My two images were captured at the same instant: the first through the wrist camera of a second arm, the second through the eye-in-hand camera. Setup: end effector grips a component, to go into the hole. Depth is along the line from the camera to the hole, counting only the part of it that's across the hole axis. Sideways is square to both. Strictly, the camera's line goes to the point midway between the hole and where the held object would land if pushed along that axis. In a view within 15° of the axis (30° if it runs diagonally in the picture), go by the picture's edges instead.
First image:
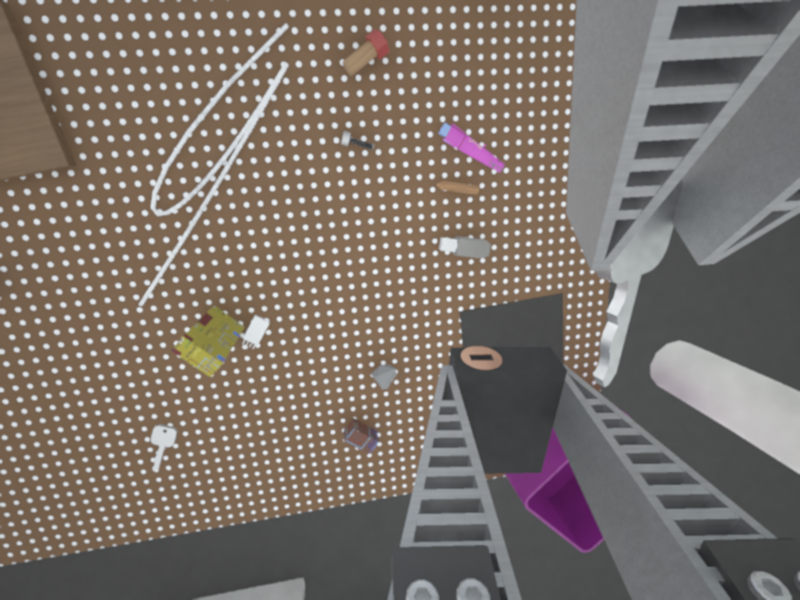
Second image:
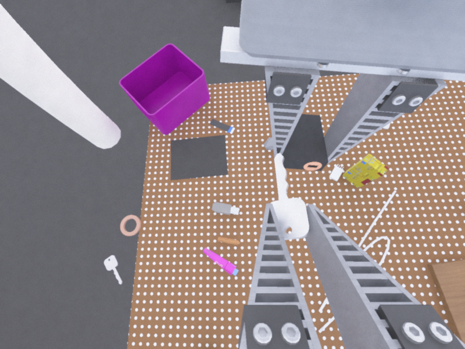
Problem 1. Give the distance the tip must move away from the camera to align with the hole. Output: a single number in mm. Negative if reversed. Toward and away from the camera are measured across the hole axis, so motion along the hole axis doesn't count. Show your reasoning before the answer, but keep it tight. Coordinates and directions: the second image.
The second image: tip at (279, 154), hole at (312, 166)
The first image: tip at (602, 383), hole at (481, 357)
Let g be the gap along the axis, d the offset away from the second image's camera, and s the offset to the right in the second image
s ≈ -20.6 mm
In the second image it looks -10.3 mm out along the axis: 0.88 g + 0.48 d + 0.03 s = -10.3
In the first image it looks 31.6 mm across the axis (right is positive): -0.62 d - 0.78 s = 31.6
Solving: g = 2.7 mm, d = -25.1 mm
=> +25.1
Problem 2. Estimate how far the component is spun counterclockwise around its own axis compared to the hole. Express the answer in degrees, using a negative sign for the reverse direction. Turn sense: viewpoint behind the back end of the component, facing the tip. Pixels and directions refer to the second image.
+29
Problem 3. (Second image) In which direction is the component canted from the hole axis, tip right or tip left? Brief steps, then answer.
Tip at (279, 154)
50 mm back along its center line: (289, 233)
If it were straight, that would be at (283, 233)
The difference has a component of 5.5 px right
At about 1.92 px/mm, that's 5.5 / 1.92 = 2.9 mm
Its back end leans asin(2.9 / 50) = 3° that way, so its tip points left
=> Left
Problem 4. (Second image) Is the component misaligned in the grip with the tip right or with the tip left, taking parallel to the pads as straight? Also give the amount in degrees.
0 degrees
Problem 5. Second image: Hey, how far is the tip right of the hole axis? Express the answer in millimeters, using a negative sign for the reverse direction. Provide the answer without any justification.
-20.6
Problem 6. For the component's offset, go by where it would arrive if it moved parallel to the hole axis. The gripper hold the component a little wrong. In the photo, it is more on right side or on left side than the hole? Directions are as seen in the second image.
Left side
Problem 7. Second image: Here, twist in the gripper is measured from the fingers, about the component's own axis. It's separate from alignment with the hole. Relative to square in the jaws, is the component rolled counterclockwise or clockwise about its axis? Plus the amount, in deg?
Counterclockwise, 29 degrees
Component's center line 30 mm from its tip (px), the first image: (626, 279)
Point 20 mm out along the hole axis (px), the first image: (489, 298)
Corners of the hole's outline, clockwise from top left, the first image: (468, 354), (491, 354), (494, 360), (471, 360)
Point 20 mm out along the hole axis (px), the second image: (316, 192)
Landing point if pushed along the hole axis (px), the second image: (278, 150)
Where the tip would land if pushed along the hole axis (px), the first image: (599, 391)
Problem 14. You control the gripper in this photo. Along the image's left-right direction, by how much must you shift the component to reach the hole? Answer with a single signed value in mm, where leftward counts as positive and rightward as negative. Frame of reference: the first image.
+32.3 mm
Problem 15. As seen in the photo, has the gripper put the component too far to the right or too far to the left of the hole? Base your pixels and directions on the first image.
It has put it too far to the right.
